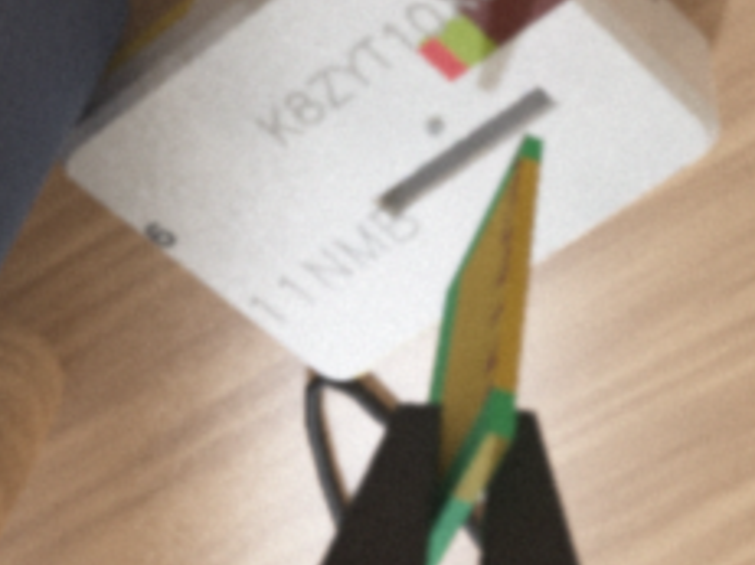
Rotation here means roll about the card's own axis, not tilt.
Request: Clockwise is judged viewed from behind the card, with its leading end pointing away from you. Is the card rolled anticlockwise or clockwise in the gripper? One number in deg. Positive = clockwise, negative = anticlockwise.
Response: 16
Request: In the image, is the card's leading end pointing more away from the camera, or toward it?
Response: Away
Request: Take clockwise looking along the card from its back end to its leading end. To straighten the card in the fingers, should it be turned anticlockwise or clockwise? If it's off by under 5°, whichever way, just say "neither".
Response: Anticlockwise
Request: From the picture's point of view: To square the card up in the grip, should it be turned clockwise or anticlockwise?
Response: Anticlockwise
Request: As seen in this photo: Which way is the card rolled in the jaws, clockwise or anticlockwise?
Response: Clockwise
